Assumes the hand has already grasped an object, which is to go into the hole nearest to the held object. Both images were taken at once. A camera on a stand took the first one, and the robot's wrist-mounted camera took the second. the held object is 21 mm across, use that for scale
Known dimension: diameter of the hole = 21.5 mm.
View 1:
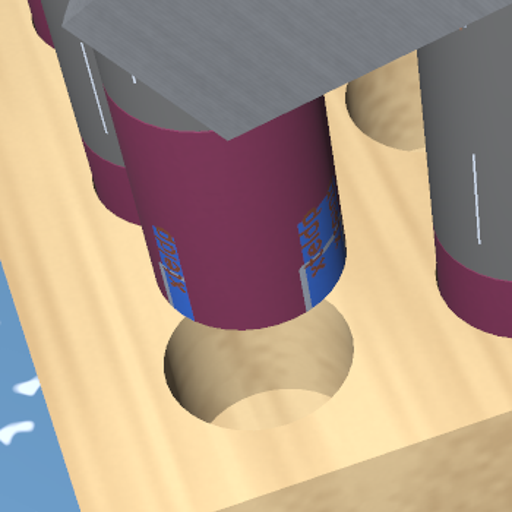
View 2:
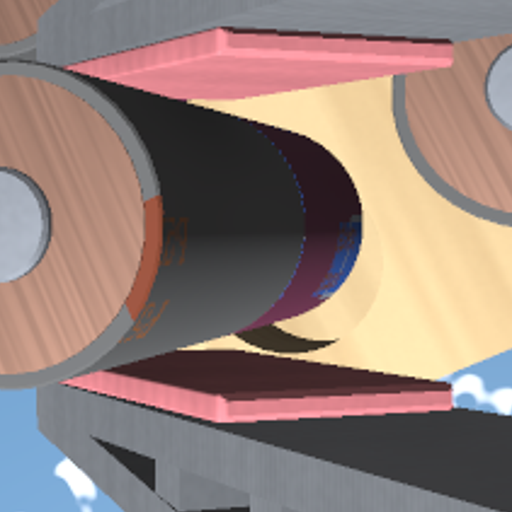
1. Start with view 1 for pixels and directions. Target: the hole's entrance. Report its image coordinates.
(258, 354)
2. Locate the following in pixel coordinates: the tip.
(251, 259)
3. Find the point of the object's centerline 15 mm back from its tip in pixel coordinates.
(231, 162)
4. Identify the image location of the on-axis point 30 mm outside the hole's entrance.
(218, 166)
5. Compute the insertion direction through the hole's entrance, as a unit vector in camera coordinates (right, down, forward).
[0.00, 0.62, 0.78]
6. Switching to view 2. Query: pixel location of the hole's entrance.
(286, 261)
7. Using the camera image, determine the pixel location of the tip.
(263, 224)
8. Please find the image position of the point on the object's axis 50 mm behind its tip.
(107, 224)
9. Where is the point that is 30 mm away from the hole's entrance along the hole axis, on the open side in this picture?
(217, 268)
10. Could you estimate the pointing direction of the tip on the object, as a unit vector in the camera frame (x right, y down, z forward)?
[0.45, 0.00, 0.89]
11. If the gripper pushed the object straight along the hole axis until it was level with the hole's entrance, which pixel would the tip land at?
(287, 224)
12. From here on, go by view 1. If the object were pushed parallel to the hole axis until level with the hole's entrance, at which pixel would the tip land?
(265, 326)
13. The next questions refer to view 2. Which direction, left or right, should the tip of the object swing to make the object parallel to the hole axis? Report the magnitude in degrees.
0°
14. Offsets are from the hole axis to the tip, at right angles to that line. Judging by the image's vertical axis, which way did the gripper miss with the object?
Up
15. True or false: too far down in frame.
False
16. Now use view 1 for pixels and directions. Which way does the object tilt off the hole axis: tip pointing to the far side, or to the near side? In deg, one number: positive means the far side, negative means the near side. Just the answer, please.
0
